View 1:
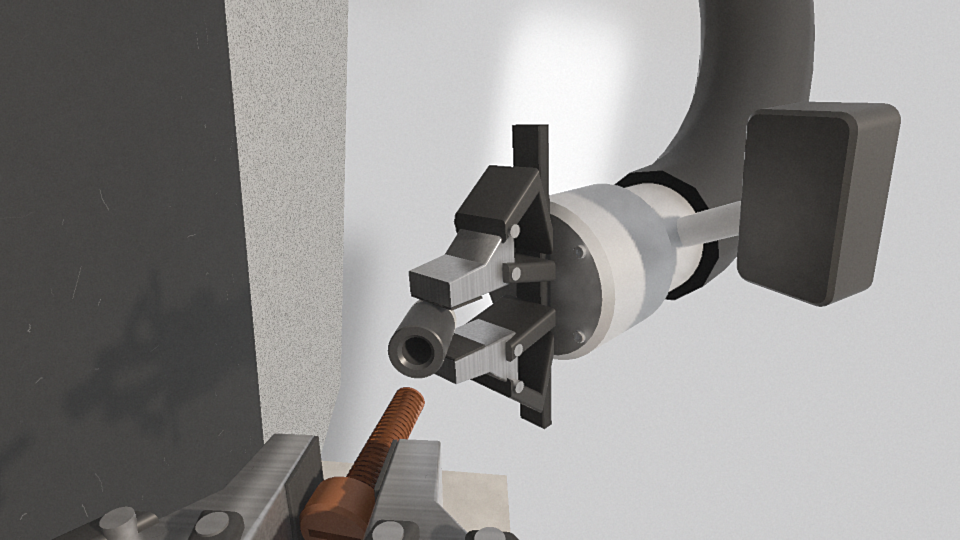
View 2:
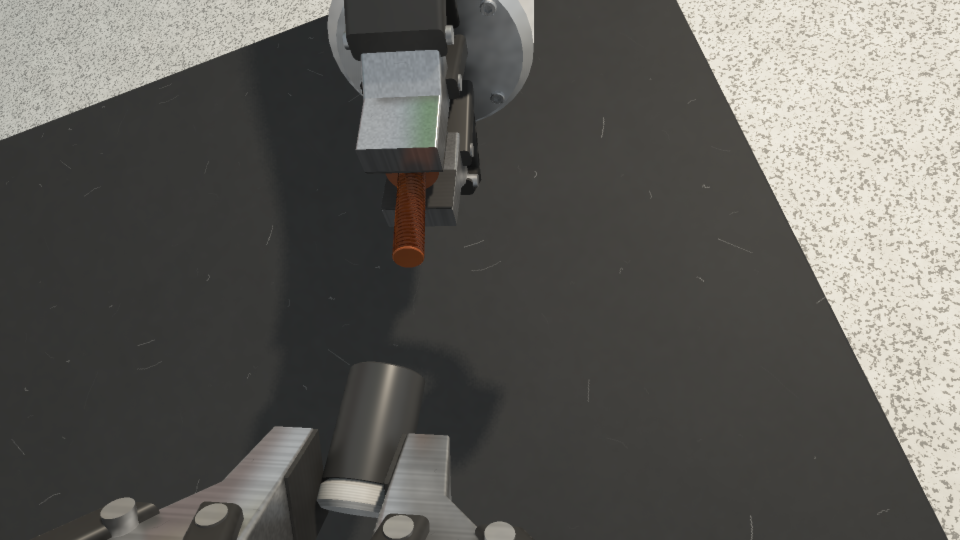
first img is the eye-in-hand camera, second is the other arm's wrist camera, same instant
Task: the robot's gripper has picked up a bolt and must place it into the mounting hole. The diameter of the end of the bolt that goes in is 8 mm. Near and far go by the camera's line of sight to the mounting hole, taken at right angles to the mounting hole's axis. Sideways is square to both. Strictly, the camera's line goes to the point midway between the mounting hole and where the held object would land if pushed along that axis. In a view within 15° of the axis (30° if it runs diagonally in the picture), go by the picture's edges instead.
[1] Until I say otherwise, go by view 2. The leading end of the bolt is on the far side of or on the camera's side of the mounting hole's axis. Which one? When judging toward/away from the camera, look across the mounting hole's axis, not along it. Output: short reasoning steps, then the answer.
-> View 2: tip at [408, 258], mounting hole at [388, 374]
View 1: tip at [410, 399], mounting hole at [415, 352]
Let g be the gap along the axis, d the offset away from view 2's camera, and s the offset to the right in view 2
s ≈ -1.3 mm
In view 2 it looks 28.4 mm out along the axis: 0.95 g - 0.3 d = 28.4
In view 1 it looks 10.6 mm out along the axis: 0.44 g + 0.64 d - 0.64 s = 10.6
Solving: g = 28.5 mm, d = -4.3 mm
=> camera's side
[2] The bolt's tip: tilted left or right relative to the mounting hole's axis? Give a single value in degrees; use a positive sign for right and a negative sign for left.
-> 8
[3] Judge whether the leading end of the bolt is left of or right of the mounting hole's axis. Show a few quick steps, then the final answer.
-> Tip at [408, 258], mounting hole at [388, 374]
Gap along the axis ≈ 28.5 mm
Pushed straight in, it lands at [383, 368]
Its miss has a component of 5.8 px left
Scale that way ≈ 4.53 px/mm
Offset = 5.8 / 4.53 = 1.3 mm
=> left
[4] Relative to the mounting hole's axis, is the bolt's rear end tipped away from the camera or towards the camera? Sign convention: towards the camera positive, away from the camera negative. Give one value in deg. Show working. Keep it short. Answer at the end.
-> Tip at [408, 258]
30 mm back along its center line: [411, 177]
If it were straight, that would be at [429, 164]
The difference has a component of 13.8 px away from the camera
At about 2.29 px/mm, that's 13.8 / 2.29 = 6.0 mm
Its rear end leans asin(6.0 / 30) = 12° that way, so its tip points towards the camera
=> -12
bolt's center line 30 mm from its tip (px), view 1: [357, 495]
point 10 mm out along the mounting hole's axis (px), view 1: [408, 367]
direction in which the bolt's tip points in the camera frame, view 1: [0.22, -0.43, 0.87]
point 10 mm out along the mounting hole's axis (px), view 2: [396, 334]
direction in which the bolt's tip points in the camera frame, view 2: [0.06, 0.78, -0.63]
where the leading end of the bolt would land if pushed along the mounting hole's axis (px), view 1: [430, 352]
